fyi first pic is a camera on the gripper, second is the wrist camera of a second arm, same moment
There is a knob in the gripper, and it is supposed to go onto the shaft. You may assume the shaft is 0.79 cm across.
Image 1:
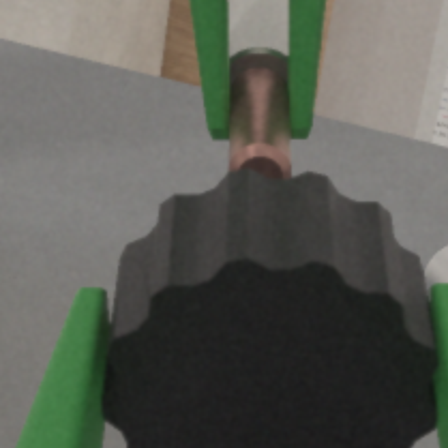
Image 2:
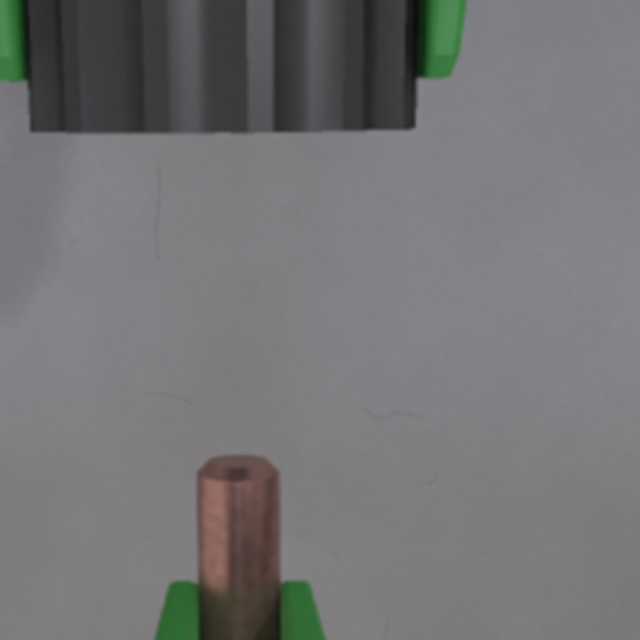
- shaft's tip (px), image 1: (260, 176)
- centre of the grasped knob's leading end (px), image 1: (270, 304)
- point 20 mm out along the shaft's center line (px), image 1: (260, 264)
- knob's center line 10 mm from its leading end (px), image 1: (270, 359)
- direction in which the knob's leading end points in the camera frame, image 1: [-0.03, -0.57, 0.82]
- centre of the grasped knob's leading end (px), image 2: (223, 129)
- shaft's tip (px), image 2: (238, 460)
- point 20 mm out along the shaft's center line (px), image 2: (236, 242)
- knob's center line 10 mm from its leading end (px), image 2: (221, 7)
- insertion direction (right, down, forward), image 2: [0.01, 0.95, 0.30]
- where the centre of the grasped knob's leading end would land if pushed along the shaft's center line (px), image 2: (226, 463)
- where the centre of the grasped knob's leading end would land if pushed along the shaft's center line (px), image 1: (268, 167)
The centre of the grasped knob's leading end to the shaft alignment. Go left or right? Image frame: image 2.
right
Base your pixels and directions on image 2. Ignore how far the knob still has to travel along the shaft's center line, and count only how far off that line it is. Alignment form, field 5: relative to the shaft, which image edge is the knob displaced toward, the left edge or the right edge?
Left edge
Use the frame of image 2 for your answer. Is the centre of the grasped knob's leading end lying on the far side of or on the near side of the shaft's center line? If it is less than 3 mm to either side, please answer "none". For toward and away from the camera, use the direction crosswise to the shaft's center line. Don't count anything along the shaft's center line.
none
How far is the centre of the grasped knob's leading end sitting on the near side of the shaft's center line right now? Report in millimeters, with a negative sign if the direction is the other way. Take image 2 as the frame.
1
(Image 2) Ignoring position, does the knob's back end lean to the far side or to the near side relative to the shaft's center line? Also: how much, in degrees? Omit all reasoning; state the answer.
0°
